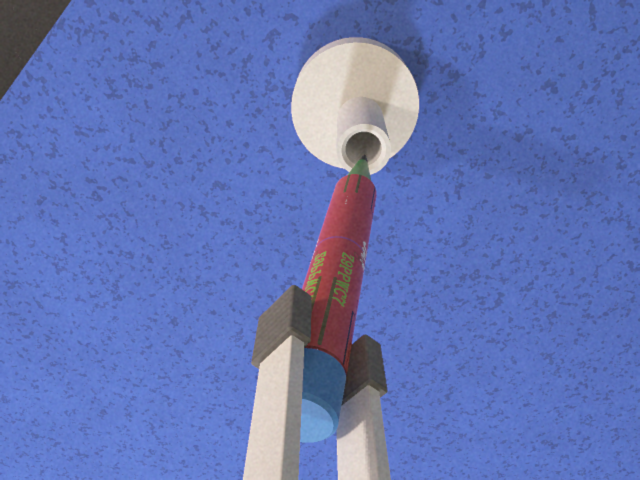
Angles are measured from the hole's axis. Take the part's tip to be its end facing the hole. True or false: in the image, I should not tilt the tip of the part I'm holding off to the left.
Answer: False
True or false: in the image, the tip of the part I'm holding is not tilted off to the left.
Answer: True
